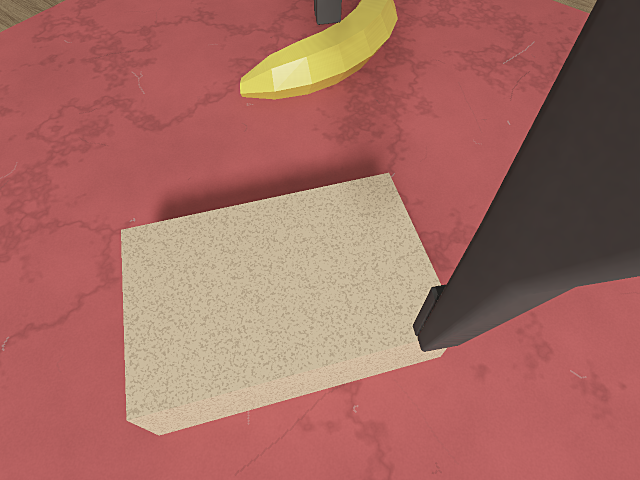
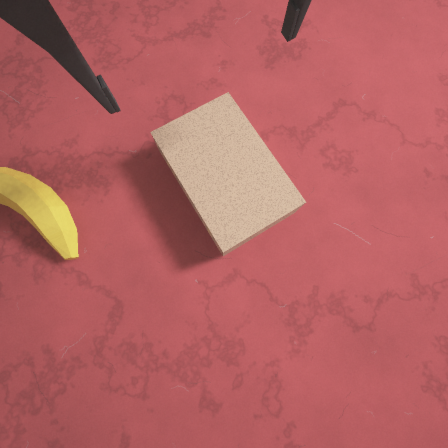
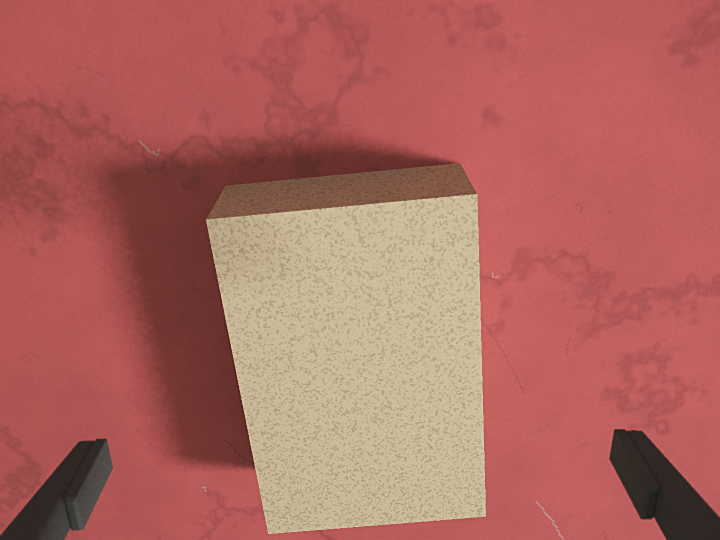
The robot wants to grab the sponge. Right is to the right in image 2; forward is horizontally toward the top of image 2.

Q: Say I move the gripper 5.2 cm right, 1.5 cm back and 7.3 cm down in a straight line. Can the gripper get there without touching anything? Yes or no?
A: No
